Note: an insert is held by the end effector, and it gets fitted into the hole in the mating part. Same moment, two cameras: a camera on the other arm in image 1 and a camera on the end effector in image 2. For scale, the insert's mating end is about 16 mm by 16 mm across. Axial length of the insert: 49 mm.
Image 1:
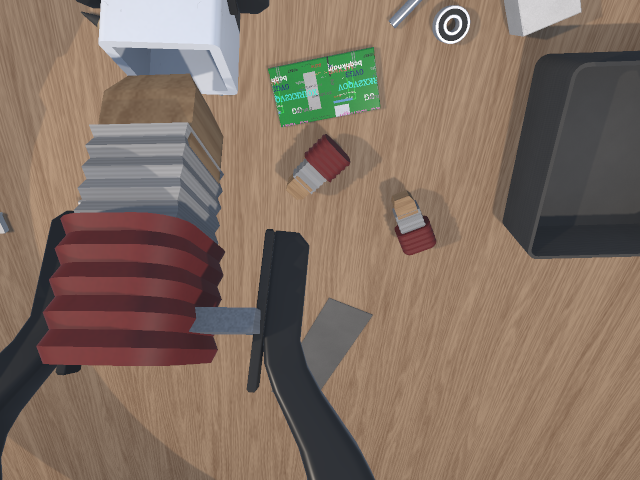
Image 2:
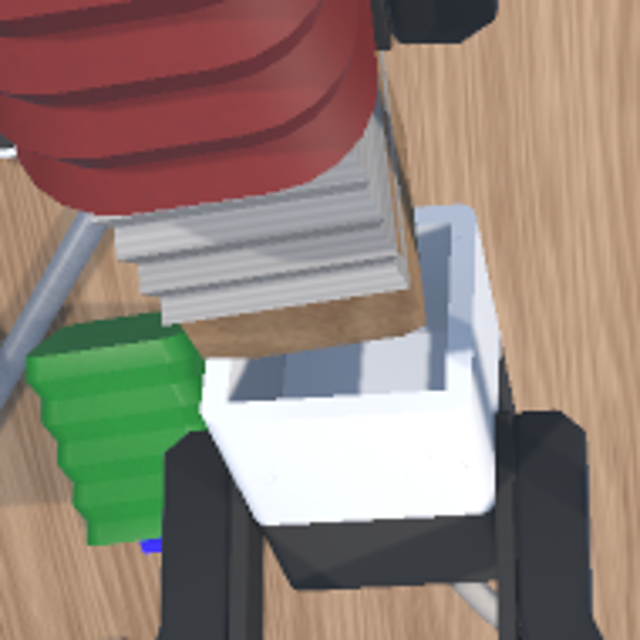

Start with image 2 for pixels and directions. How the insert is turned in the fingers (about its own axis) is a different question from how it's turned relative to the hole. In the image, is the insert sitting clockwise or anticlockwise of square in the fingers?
anticlockwise
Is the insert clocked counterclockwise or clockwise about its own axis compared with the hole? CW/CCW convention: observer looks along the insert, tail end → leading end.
Counterclockwise
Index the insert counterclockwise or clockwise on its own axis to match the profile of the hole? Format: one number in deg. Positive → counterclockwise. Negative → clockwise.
-6
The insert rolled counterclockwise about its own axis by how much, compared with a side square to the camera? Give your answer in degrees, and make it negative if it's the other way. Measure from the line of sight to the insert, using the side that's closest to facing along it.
-17
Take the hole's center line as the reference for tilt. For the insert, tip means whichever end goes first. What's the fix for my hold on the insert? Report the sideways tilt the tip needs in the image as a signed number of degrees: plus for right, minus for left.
-3°
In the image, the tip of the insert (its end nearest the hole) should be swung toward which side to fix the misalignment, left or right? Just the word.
left
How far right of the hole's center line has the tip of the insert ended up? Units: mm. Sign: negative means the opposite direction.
-0.6
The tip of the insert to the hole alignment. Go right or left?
Right
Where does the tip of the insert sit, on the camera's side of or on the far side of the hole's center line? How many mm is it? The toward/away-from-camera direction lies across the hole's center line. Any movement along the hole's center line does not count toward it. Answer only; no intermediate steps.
Camera's side, 1.9 mm
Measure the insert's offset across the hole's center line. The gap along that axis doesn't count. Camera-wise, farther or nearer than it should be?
Nearer
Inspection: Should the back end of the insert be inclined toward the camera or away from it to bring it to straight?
The back end should be inclined 11° away from the camera.
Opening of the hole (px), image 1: [176, 71]
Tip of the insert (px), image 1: [171, 93]
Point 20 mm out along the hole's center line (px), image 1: [171, 172]
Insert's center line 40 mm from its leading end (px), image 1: [145, 306]
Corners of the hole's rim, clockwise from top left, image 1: [112, 47], [209, 50], [228, 91], [148, 88]
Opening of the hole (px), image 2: [342, 310]
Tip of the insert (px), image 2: [322, 279]
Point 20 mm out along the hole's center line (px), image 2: [267, 91]
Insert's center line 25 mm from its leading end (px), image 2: [207, 29]
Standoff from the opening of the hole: 5.3 mm
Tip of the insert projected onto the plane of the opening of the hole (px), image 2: [340, 329]
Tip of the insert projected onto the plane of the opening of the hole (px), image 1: [173, 66]
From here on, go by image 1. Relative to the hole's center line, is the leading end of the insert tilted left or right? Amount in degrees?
Right, 4°
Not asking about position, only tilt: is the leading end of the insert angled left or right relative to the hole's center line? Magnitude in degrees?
Right, 4°
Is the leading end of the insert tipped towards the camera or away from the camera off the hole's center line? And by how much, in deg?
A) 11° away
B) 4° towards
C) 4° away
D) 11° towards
A
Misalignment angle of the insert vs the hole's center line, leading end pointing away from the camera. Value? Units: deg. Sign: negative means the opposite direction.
+11
